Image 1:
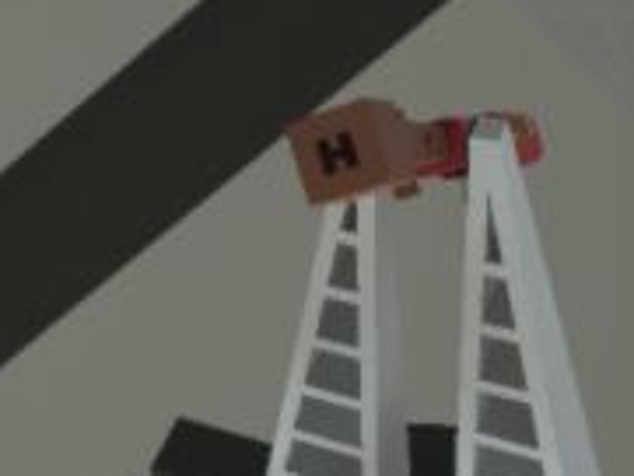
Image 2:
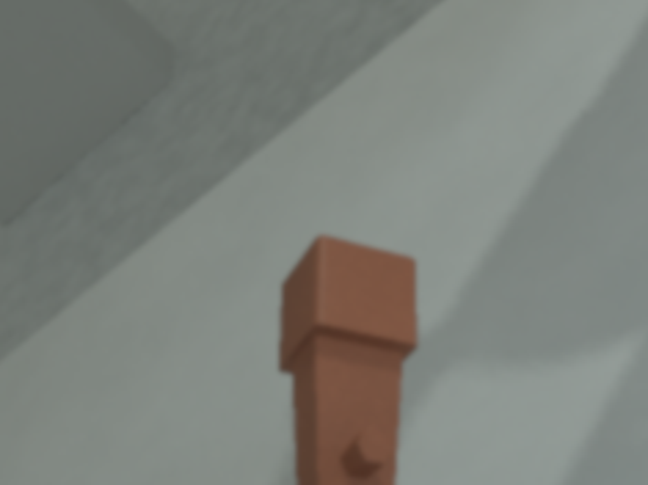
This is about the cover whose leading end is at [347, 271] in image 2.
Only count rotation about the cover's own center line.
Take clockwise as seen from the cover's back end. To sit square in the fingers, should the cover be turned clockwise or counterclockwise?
counterclockwise

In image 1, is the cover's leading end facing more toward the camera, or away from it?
toward

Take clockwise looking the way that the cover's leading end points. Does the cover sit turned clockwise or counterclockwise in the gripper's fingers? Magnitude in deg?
29 degrees clockwise

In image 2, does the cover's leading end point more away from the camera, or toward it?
away

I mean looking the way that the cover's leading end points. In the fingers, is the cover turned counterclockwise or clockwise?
clockwise

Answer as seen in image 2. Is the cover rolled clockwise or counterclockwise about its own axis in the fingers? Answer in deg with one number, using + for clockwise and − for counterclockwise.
+29
